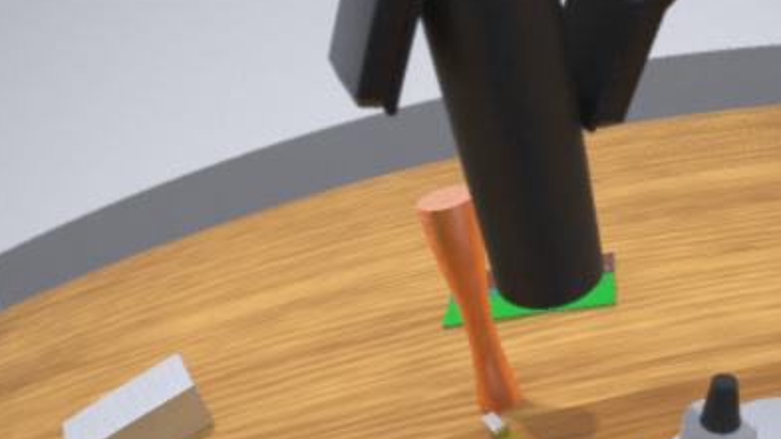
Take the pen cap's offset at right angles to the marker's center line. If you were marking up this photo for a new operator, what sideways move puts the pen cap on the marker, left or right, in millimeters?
Right, 26 mm
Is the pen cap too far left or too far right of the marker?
left
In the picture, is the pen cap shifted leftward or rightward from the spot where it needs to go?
It's shifted leftward.
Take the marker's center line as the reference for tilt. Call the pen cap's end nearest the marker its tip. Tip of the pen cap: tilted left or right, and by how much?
Right by 6.0°
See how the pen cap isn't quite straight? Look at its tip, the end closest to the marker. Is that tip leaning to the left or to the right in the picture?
Right
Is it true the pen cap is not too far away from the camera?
No
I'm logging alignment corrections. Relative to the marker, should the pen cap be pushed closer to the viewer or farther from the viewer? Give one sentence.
It should be pushed closer to the viewer.
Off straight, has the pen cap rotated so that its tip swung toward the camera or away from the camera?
Away from the camera
